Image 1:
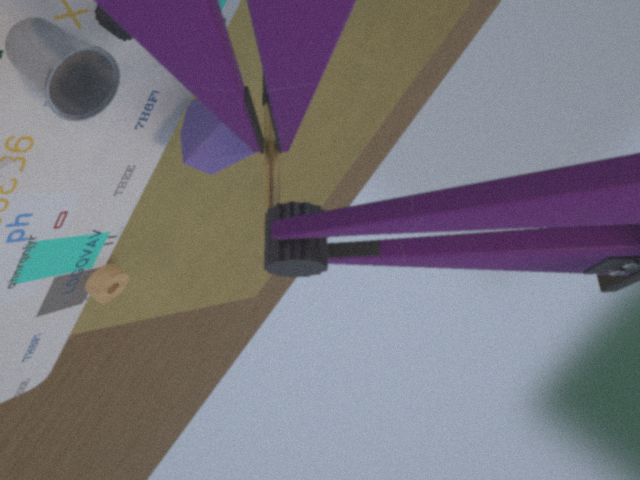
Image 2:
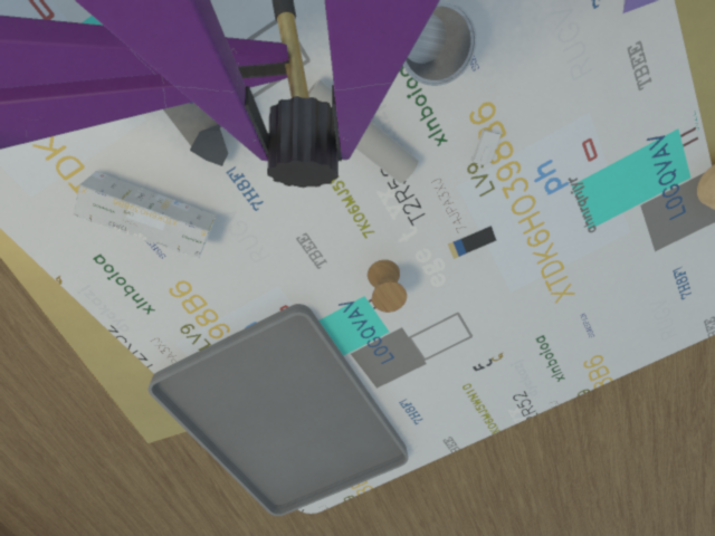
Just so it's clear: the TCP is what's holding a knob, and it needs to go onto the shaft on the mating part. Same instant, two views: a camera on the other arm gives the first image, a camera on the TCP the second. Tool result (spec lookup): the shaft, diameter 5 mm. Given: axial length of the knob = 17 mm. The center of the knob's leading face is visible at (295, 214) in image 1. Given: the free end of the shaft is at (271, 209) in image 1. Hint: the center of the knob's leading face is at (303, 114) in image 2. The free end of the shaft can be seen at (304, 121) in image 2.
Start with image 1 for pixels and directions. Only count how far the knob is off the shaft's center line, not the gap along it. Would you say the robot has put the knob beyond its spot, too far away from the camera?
No
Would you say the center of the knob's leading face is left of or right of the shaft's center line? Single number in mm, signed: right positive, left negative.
+6.9
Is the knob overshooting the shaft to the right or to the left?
right
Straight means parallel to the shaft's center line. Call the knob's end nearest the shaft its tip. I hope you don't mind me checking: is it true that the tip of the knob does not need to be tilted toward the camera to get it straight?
No
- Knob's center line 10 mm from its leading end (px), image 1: (296, 246)
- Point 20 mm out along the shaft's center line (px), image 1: (271, 277)
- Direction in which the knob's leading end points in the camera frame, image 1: [-0.02, -0.94, 0.35]
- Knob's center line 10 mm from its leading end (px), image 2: (303, 150)
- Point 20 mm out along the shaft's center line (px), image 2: (317, 190)
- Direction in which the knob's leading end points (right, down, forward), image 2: [-0.01, -0.98, 0.21]
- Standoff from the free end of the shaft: 1.7 mm
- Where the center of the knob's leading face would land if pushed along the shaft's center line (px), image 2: (302, 108)
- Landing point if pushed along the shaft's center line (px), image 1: (295, 208)
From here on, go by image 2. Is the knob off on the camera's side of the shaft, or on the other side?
the camera's side
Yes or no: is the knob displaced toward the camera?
Yes
